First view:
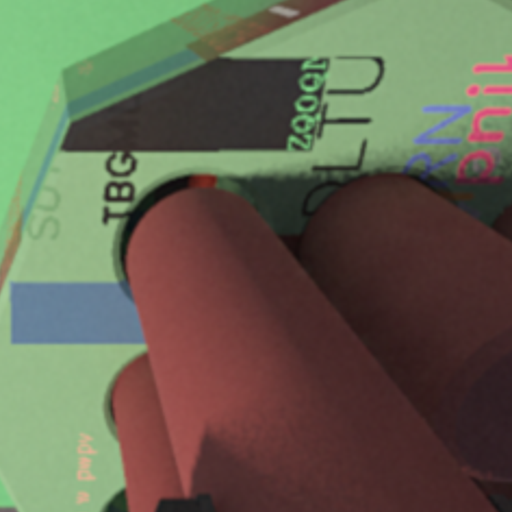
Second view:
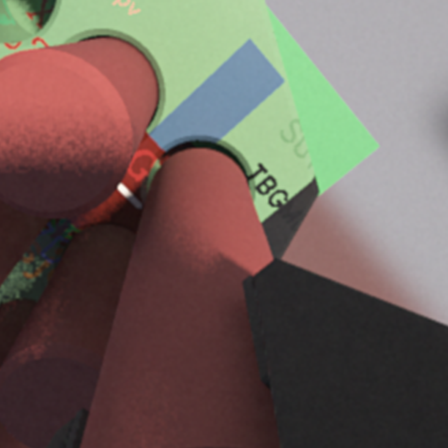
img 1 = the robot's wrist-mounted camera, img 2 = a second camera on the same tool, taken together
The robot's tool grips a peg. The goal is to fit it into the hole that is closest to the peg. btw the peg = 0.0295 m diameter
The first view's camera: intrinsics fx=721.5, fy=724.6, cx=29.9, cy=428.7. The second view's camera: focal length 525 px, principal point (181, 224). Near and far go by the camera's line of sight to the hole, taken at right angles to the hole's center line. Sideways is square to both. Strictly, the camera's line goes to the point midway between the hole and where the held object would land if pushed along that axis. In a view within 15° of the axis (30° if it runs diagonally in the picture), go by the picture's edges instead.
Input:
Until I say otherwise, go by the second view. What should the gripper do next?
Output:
It's lined up and straight, so guide it straight in.
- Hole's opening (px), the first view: (192, 249)
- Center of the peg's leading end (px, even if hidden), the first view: (195, 254)
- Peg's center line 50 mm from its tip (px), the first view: (252, 370)
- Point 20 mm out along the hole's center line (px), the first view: (210, 285)
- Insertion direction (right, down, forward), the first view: [0.01, -0.56, 0.83]
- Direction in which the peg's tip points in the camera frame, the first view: [0.01, -0.56, 0.83]
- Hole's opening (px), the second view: (198, 192)
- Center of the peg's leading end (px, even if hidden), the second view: (198, 196)
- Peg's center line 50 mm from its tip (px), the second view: (201, 270)
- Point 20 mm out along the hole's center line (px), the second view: (198, 214)
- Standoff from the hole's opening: 0.0036 m
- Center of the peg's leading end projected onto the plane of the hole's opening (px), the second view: (198, 192)
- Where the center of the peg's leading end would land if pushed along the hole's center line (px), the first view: (192, 248)
